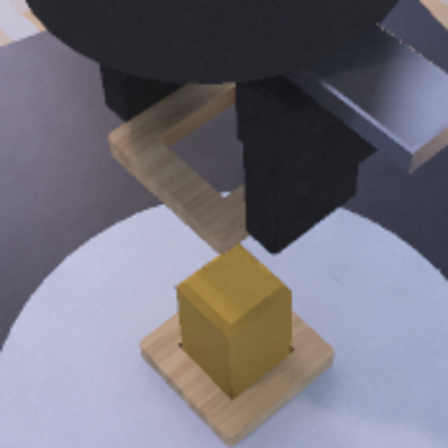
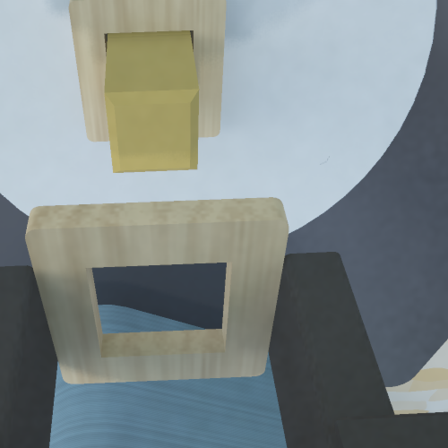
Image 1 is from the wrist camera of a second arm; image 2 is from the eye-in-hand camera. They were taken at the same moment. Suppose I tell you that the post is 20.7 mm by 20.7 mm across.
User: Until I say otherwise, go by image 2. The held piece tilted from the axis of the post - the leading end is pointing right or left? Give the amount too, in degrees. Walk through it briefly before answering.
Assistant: Leading end at (160, 289)
10 mm back along its center line: (162, 334)
If it were straight, that would be at (162, 334)
The difference has a component of 0.5 px left
At about 6.22 px/mm, that's 0.5 / 6.22 = 0.1 mm
Its back end leans asin(0.1 / 10) = 1° that way, so its leading end points right
So: 1° right
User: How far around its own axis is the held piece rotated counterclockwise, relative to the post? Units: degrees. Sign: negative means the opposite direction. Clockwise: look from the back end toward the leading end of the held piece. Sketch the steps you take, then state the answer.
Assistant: Across its leading end, its midline runs from (49, 294) to (270, 285)
Matched to the post, that would run from (49, 294) to (270, 285)
So it's rolled about 0°
So: 0
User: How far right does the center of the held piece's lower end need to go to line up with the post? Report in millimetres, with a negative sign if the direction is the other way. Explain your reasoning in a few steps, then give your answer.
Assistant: Leading end at (160, 289), post at (153, 138)
Gap along the axis ≈ 48.8 mm
Pushed straight on, it lands at (153, 135)
Its miss has a component of 0.5 px left
Scale that way ≈ 4.39 px/mm
Offset = 0.5 / 4.39 = 0.1 mm
So: +0.1
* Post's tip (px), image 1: (233, 284)
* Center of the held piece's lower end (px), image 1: (230, 156)
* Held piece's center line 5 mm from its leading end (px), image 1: (229, 141)
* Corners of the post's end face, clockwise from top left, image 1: (186, 282), (236, 245), (280, 285), (230, 324)
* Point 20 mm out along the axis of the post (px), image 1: (231, 236)
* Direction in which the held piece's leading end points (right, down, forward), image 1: [0.02, 0.67, 0.74]
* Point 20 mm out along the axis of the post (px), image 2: (156, 191)
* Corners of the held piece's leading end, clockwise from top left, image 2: (27, 205), (284, 195), (259, 352), (66, 361)
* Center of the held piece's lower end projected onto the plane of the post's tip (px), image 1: (235, 282)
